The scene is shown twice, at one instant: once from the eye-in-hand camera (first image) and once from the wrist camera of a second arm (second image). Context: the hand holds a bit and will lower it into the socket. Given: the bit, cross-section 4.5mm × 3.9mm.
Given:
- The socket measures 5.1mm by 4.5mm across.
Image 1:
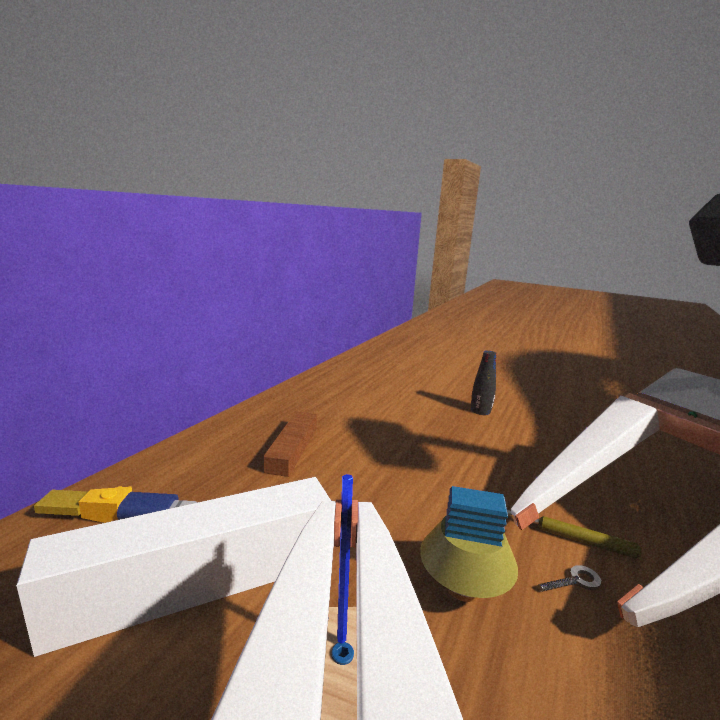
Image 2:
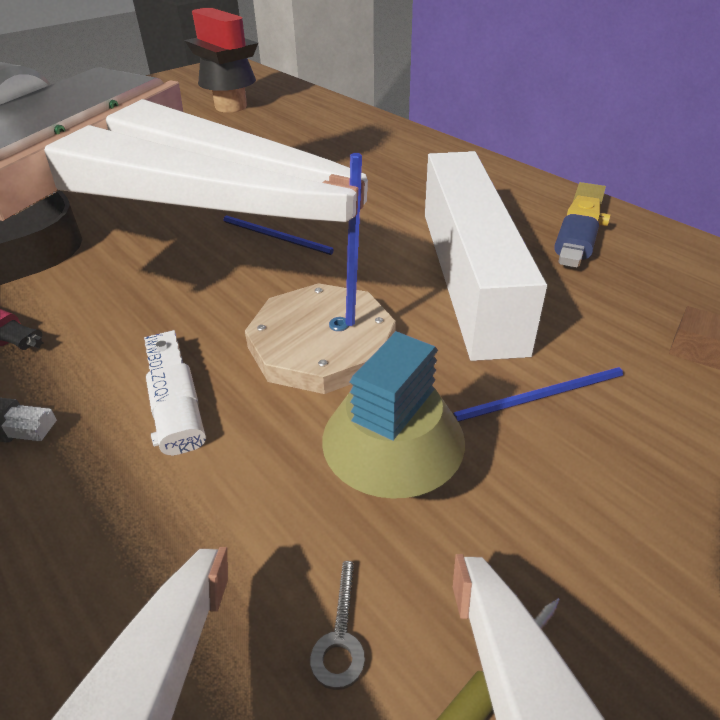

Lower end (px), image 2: [350, 323]
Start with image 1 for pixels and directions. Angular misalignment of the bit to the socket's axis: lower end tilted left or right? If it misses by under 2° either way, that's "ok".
ok
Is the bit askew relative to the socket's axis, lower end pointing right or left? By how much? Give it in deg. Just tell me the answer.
Right, 1.0°
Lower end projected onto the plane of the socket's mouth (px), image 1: [341, 640]
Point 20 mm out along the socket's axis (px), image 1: [344, 616]
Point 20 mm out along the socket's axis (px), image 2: [337, 286]
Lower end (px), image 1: [341, 639]
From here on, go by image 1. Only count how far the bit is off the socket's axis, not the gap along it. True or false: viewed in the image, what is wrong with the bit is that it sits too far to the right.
False
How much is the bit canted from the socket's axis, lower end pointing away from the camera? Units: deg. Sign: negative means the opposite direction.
-3.4
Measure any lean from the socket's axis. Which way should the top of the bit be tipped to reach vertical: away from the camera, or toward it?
toward
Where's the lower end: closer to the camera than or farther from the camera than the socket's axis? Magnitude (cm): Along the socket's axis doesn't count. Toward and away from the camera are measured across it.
Farther, 0.52 cm
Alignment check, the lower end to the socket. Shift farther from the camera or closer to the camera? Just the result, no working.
Closer
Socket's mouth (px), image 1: [342, 651]
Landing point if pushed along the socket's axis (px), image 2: [350, 323]
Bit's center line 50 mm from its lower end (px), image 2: [353, 226]
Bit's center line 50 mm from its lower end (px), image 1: [345, 542]
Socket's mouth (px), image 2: [339, 322]
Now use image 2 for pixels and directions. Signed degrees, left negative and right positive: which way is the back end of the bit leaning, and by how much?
+3.4°
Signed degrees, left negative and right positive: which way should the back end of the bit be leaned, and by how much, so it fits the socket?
-3.4°
